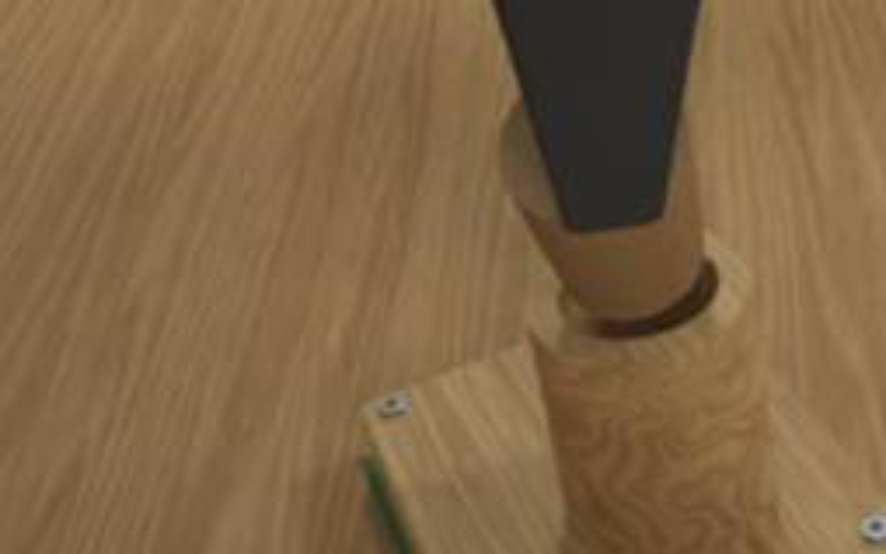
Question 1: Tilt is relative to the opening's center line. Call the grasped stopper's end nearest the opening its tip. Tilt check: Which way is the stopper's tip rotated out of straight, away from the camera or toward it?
The tip is rotated 27° away from the camera.
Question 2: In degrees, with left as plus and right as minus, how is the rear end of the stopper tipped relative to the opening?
+5°
